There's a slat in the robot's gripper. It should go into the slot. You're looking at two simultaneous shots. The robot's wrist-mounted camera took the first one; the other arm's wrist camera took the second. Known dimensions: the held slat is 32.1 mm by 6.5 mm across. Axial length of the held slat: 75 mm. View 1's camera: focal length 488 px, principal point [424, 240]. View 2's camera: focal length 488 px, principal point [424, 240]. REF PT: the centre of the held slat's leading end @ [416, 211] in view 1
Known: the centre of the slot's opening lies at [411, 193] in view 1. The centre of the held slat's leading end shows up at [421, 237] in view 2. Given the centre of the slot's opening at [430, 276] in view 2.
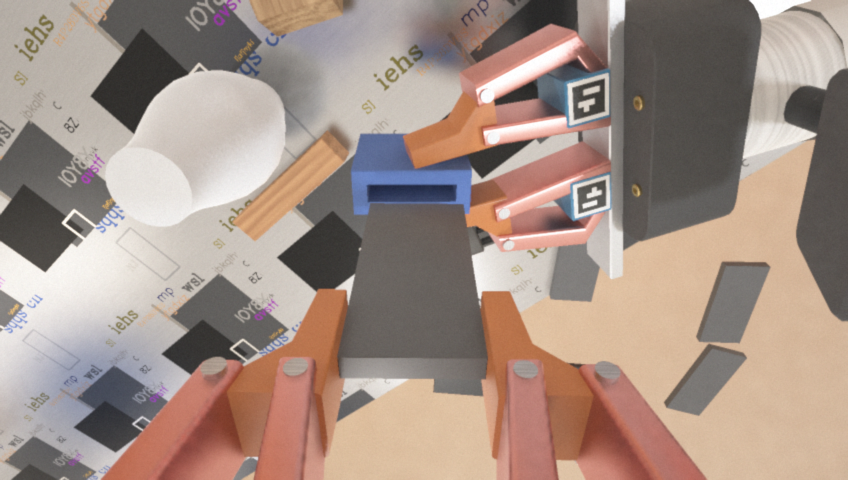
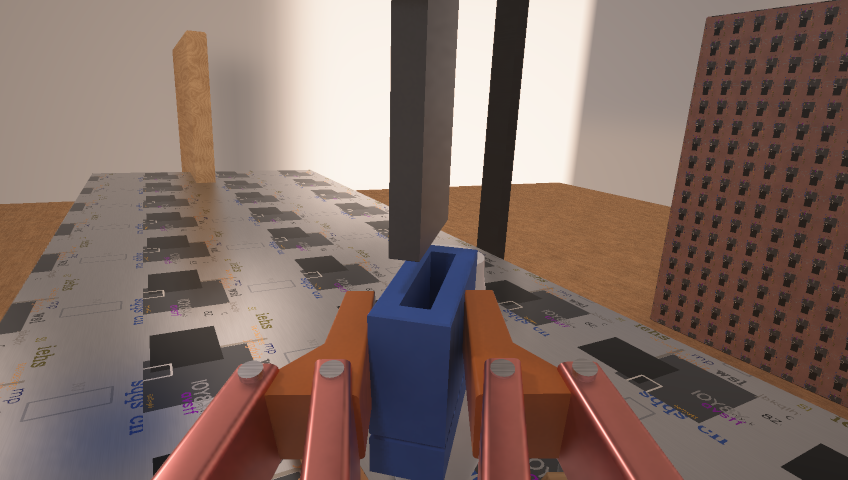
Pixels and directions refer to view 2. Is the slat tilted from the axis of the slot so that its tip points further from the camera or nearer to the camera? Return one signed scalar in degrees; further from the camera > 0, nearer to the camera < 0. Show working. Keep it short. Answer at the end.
If it were straight, the slat would be seen about 70° from end-on
It's seen about 72° from end-on
Its tail end leans 72 - 70 = 2° further from the camera, so its tip points nearer to the camera
So: -2

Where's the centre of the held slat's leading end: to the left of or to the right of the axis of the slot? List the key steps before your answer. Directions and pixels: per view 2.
Tip at [421, 237], slot at [430, 276]
Gap along the axis ≈ 10.6 mm
Pushed straight in, it lands at [420, 278]
Its miss has a component of 10.0 px to the left
Scale that way ≈ 4.14 px/mm
Offset = 10.0 / 4.14 = 2.4 mm
So: left

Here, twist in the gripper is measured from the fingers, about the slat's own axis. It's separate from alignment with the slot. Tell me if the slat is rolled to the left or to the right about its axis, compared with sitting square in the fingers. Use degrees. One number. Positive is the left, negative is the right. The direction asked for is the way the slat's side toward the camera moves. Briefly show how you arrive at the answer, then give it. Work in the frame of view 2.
Across its tip, its midline runs from [408, 235] to [435, 238]
Square in the fingers, that would run from [408, 235] to [435, 238]
So it's rolled about 0°
So: 0

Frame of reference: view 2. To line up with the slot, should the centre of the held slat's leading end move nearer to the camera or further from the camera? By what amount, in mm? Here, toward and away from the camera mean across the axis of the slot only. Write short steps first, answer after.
View 2: tip at [421, 237], slot at [430, 276]
View 1: tip at [416, 211], slot at [411, 193]
Let g be the gap along the axis, d the offset away from view 2's camera, and s the offset to the right in view 2
s ≈ -2.4 mm
In view 2 it looks 9.1 mm out along the axis: 0.91 g + 0.42 d = 9.1
In view 1 it looks 1.6 mm across the axis (right is positive): -0.98 d - 0.19 s = 1.6
Solving: g = 10.5 mm, d = -1.2 mm
So: further, 1.2 mm
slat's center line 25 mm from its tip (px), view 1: [415, 249]
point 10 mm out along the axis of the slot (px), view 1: [412, 205]
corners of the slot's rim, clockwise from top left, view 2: [431, 251], [456, 254], [430, 309], [398, 305]
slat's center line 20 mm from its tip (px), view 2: [424, 150]
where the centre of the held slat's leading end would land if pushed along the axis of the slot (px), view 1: [416, 198]

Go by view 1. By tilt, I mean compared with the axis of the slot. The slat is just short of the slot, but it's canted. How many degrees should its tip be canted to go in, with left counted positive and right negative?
+2°

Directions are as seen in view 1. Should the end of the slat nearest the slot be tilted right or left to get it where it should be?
left
